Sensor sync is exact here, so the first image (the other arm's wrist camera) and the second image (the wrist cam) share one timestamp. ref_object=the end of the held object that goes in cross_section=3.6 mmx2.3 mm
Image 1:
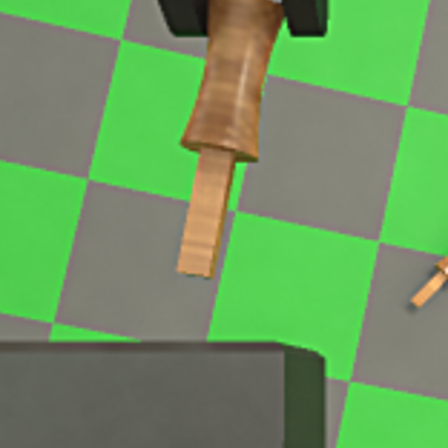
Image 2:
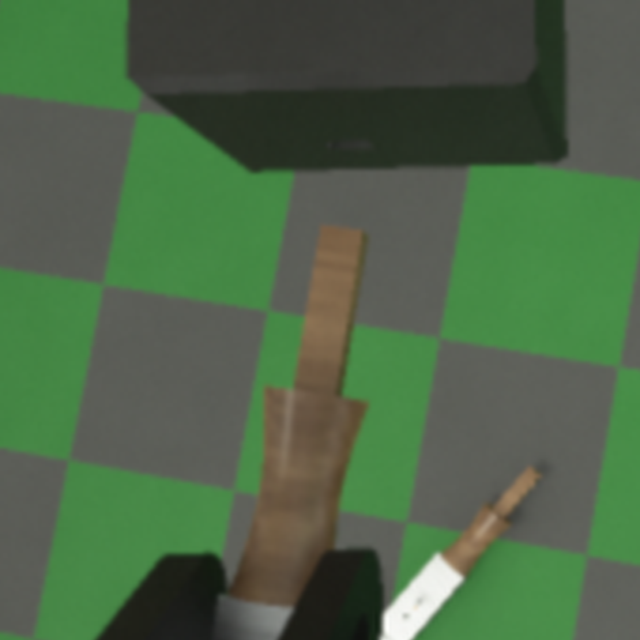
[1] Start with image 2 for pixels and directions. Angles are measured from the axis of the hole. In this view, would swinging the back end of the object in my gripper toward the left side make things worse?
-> Yes

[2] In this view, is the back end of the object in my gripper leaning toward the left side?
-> Yes

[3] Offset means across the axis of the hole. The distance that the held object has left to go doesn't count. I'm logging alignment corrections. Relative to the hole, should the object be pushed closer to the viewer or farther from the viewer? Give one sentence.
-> It should be pushed farther from the viewer.

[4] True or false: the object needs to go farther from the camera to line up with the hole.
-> True

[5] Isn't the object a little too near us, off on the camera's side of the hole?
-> Yes

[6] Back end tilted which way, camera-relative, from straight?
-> Away from the camera.

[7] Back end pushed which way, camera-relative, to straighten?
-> Toward the camera.

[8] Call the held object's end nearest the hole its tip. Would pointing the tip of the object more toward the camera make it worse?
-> Yes
